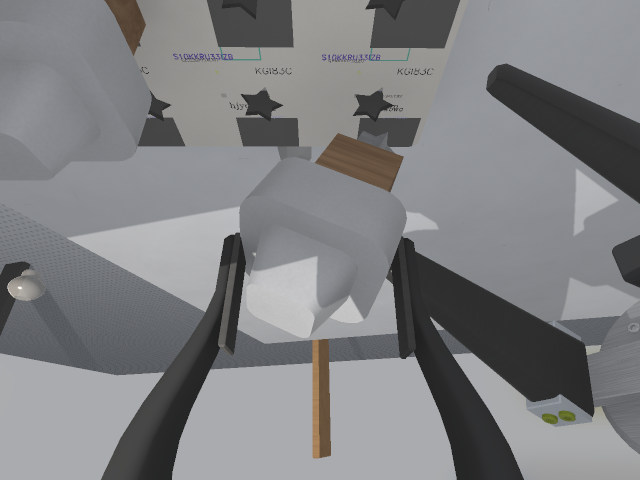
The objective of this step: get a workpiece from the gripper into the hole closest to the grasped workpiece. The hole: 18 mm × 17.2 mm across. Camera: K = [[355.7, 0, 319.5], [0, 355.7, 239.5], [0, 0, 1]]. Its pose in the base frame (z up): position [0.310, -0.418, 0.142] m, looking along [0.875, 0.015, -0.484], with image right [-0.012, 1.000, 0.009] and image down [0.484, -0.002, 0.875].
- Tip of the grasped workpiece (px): [376, 146]
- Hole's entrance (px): [371, 105]
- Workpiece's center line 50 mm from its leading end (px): [331, 222]
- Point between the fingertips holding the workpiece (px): [319, 242]
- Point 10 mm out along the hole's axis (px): [373, 122]
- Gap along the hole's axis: 18.6 mm
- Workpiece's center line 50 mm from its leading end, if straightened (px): [389, 257]
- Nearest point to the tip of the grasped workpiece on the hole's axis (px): [375, 138]
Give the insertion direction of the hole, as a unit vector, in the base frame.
[0.00, 0.00, -1.00]
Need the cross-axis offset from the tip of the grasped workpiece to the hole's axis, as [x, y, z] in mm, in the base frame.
[-4.9, -1.1, 0.0]
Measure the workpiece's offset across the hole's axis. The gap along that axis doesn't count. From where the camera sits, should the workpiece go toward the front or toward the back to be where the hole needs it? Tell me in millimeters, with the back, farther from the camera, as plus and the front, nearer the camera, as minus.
-5.0 mm
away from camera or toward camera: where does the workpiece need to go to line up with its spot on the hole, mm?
toward camera, 5.0 mm
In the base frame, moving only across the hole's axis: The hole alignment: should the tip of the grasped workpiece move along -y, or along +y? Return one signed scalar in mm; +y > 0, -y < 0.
-1.1
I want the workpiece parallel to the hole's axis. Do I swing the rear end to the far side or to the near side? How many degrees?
Far side, 21.0 degrees
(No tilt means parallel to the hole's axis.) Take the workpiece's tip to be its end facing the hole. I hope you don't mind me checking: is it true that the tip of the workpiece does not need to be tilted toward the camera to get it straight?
No
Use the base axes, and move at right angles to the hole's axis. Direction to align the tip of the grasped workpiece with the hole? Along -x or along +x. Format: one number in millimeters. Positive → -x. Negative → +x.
+4.9
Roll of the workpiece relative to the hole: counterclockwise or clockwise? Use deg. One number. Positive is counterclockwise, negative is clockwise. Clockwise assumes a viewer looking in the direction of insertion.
-5.0
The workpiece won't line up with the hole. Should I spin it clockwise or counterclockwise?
Spin it 5.0° counterclockwise.
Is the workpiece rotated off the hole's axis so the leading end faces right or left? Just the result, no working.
Right
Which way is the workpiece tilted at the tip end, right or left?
Right
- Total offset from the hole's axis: 5.0 mm
